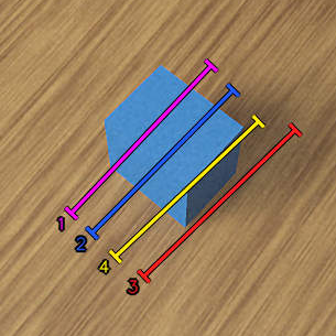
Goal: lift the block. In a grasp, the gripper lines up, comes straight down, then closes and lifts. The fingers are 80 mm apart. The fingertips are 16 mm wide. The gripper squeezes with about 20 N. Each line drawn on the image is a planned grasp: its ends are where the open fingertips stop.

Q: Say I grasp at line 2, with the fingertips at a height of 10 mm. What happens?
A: It's held firmly, and lifts cleanly.
